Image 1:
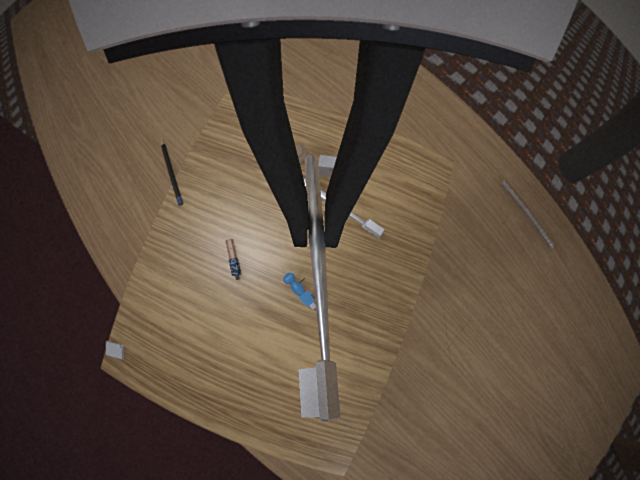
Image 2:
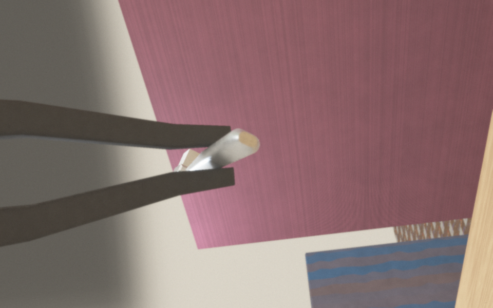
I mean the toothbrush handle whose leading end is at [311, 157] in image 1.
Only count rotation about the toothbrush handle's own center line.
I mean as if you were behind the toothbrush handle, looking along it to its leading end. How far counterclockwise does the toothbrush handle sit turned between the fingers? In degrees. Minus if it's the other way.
30
